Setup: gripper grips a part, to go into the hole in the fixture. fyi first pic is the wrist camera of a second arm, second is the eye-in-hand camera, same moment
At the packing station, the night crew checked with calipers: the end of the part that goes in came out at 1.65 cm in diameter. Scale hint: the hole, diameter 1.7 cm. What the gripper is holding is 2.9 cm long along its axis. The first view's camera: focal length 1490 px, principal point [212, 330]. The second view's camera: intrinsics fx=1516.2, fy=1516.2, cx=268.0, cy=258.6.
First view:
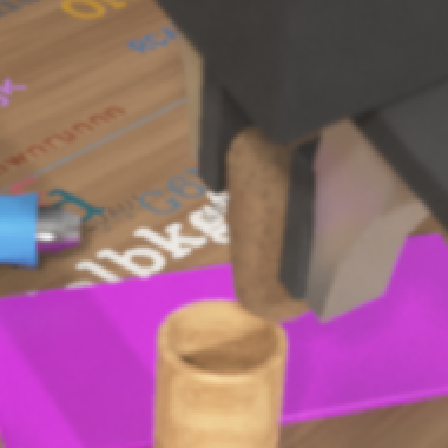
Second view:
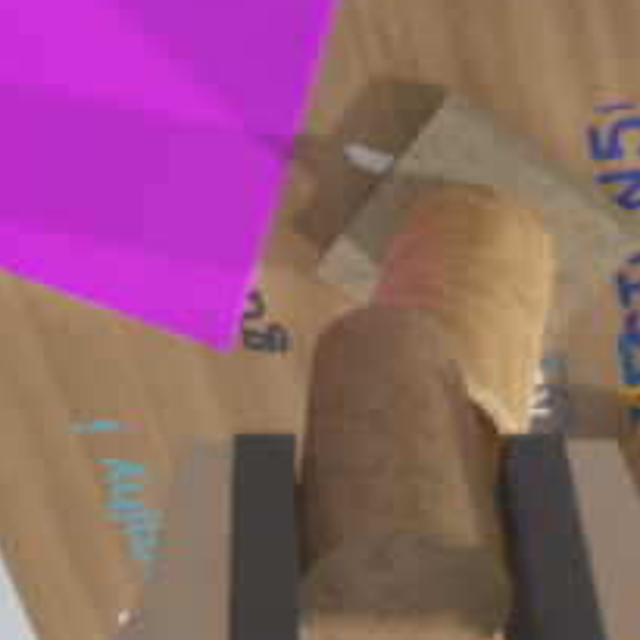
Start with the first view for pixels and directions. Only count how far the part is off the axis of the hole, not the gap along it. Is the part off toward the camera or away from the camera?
away from the camera

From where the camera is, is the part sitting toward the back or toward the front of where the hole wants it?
back

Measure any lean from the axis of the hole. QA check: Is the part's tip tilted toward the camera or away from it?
The tip is tilted 17° away from the camera.

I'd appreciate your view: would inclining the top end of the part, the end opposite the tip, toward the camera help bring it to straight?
No
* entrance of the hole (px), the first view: [222, 337]
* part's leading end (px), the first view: [275, 286]
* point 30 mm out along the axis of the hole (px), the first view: [234, 168]
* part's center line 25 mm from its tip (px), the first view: [287, 180]
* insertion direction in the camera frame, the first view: [-0.05, 0.79, 0.61]
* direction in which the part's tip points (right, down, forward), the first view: [-0.03, 0.58, 0.81]
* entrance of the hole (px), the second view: [421, 450]
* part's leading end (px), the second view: [383, 357]
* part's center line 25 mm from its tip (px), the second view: [401, 566]
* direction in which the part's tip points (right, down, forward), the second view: [0.00, -0.63, 0.77]
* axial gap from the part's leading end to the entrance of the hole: 3 mm
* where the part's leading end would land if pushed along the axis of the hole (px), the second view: [388, 342]
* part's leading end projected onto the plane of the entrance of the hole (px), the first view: [274, 301]
